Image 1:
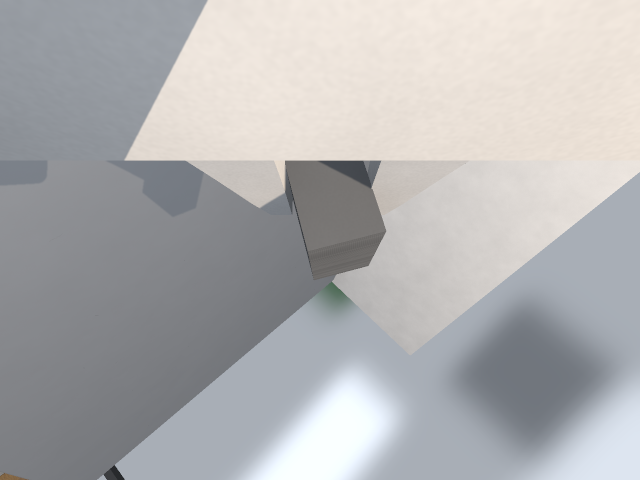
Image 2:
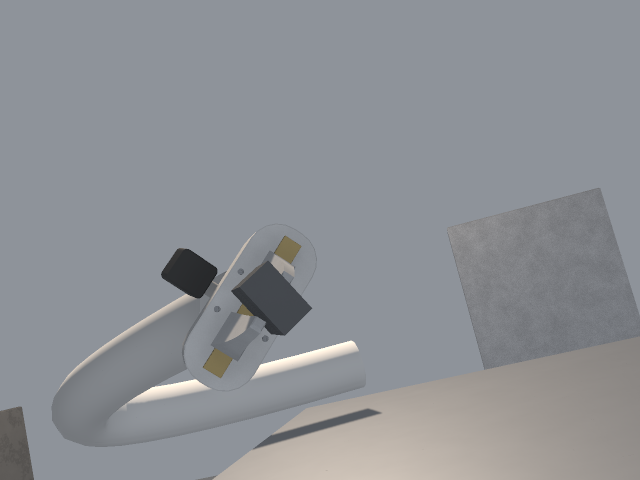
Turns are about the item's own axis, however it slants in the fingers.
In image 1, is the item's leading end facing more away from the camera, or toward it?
Away

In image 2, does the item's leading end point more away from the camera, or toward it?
Toward

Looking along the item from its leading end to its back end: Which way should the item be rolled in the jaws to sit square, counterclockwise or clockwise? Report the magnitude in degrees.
15° counterclockwise
